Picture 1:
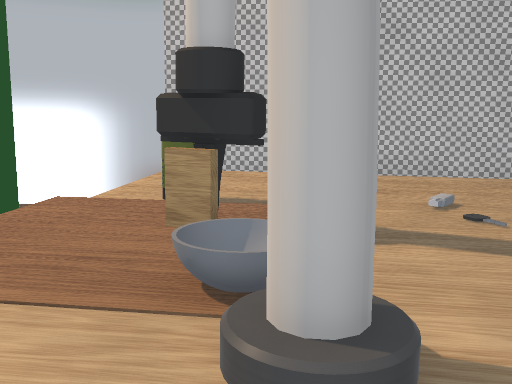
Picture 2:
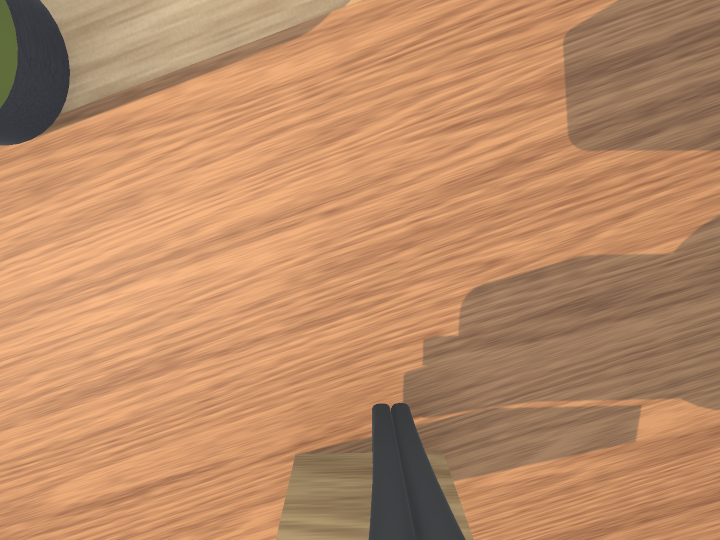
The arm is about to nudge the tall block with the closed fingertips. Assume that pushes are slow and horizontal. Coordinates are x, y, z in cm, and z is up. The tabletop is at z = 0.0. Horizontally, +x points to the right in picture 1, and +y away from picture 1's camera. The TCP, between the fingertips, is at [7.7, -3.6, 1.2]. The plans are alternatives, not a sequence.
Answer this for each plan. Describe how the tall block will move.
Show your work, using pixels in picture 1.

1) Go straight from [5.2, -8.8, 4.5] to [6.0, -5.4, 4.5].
Center of mass: [191, 188]
Path: [176, 187] to [191, 181]
The push is 4.5 cm up, and the edge of the base is 0.8 cm past the center of mass.
Tipping takes table friction over about 0.2, and most tables have more.
Answer: It starts to tip over.

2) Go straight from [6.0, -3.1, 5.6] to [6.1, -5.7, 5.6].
Center of mass: [191, 188]
Path: [193, 167] to [191, 170]
The push is 5.6 cm up, and the edge of the base is 0.8 cm past the center of mass.
Tipping takes table friction over about 0.1, and most tables have more.
Answer: It starts to tip over.
